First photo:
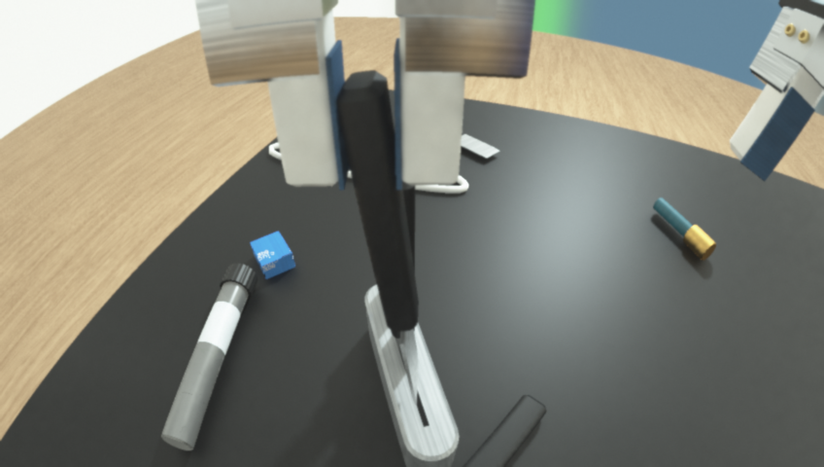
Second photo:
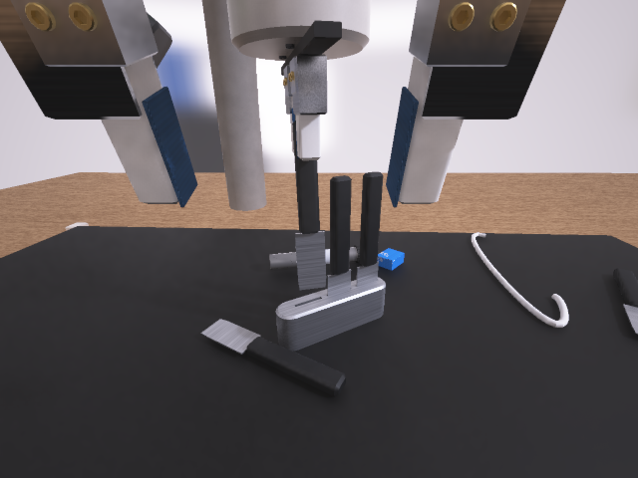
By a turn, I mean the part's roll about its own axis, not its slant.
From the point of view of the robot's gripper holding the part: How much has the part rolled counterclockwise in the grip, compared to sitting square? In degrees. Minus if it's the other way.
-2
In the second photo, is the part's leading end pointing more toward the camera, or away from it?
away
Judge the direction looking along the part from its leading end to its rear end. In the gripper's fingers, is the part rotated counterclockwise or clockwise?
counterclockwise
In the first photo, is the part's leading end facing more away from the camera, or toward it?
away
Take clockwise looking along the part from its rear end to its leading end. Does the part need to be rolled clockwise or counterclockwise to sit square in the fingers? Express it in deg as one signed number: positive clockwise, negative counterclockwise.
-2
